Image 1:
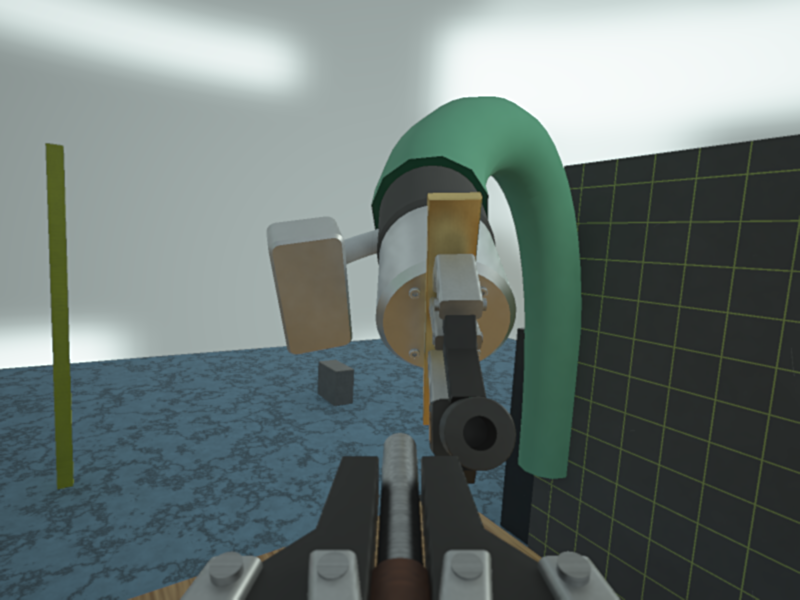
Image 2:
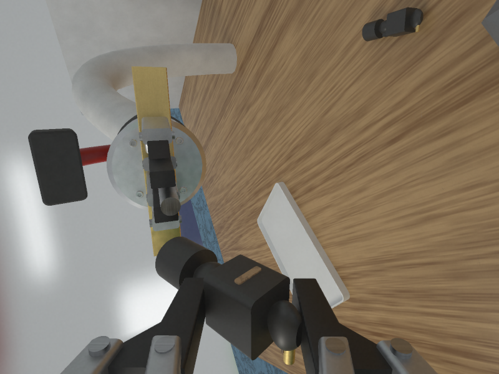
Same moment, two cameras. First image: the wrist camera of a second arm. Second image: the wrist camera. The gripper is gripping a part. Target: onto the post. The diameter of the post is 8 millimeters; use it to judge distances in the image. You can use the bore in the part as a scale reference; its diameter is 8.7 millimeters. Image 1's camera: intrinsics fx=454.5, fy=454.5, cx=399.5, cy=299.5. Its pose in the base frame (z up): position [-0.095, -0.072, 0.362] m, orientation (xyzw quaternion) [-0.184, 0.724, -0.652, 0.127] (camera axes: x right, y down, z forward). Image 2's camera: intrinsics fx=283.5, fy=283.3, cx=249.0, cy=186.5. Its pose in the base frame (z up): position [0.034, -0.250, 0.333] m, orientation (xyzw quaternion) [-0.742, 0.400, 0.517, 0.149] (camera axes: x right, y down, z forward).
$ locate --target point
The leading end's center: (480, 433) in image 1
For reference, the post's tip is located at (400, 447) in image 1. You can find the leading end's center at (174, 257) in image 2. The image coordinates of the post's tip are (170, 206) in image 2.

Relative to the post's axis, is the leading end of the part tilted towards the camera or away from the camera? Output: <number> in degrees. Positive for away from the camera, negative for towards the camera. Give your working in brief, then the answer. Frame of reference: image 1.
Leading end at (480, 433)
50 mm back along its center line: (457, 426)
If it were straight, that would be at (456, 357)
The difference has a component of 60.3 px away from the camera
At about 2.53 px/mm, that's 60.3 / 2.53 = 23.8 mm
Its back end leans asin(23.8 / 50) = 28° that way, so its leading end points towards the camera
Answer: -28
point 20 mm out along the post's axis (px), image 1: (400, 407)
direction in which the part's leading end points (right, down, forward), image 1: [-0.01, -0.24, -0.97]
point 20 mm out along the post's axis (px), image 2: (174, 225)
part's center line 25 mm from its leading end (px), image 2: (215, 282)
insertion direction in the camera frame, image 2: [-0.32, -0.27, 0.91]
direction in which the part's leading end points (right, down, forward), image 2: [-0.74, -0.19, 0.64]
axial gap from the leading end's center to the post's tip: 5.8 mm
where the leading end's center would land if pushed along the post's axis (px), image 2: (173, 251)
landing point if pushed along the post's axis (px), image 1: (484, 446)
